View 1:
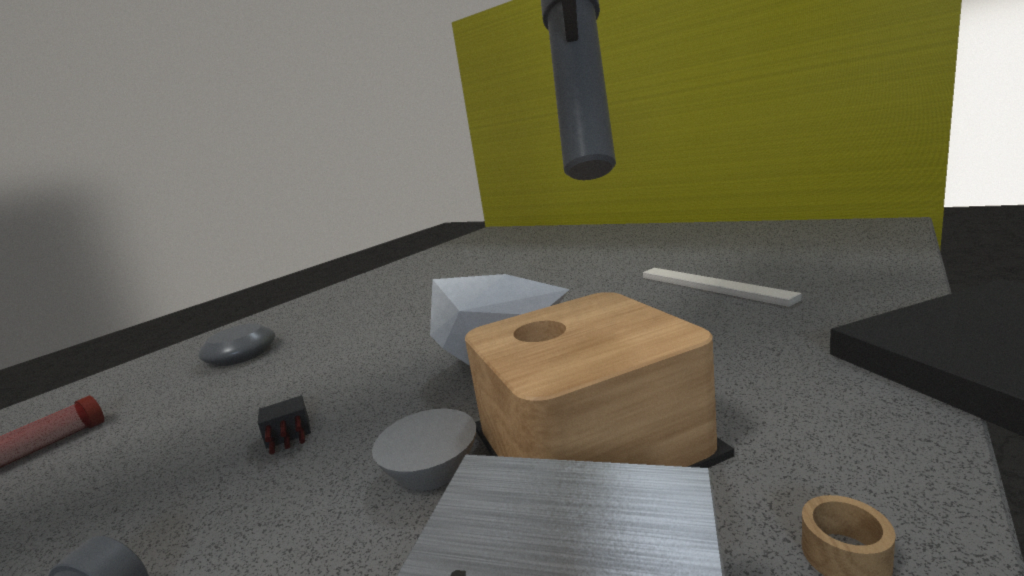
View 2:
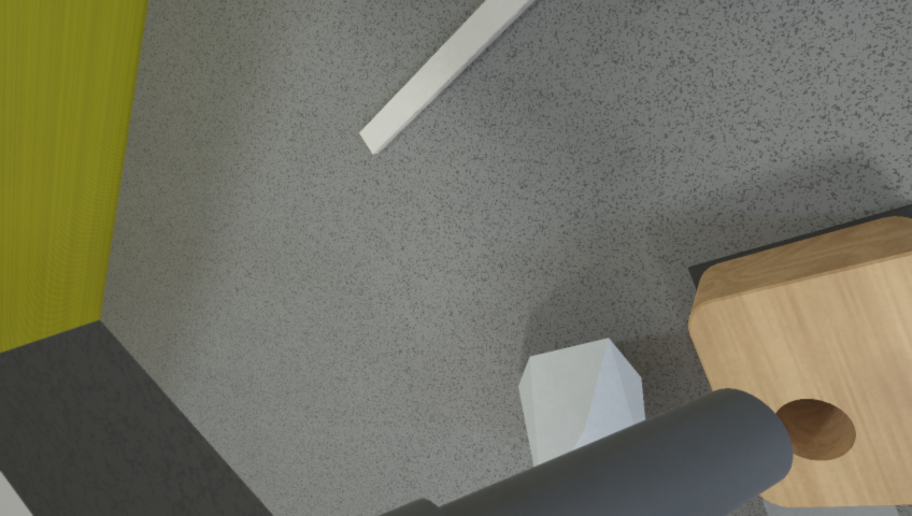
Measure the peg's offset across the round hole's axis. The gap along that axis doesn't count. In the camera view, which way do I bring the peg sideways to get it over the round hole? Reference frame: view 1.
To the left
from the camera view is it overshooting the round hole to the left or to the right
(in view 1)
to the right
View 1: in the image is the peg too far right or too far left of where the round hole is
too far right
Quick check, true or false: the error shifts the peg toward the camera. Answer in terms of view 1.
False
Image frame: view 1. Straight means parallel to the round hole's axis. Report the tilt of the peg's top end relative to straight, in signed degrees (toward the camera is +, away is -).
-31°
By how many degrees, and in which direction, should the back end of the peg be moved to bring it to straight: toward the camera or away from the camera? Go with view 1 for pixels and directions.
31°, toward the camera
